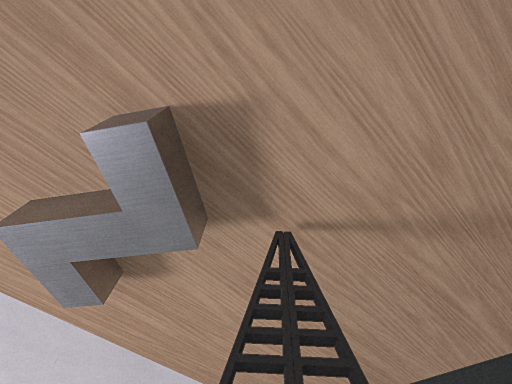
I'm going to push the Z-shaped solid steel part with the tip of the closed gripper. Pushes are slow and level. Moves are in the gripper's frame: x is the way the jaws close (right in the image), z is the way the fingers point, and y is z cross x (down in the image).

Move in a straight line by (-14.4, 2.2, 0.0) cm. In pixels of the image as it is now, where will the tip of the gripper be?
(39, 255)

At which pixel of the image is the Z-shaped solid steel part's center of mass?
(108, 222)

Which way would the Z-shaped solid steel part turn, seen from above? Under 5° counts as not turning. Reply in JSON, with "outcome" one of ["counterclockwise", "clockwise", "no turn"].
{"outcome": "clockwise"}

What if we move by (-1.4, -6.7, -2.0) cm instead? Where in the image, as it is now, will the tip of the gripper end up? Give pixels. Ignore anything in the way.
(253, 119)

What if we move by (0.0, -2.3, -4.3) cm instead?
(293, 268)
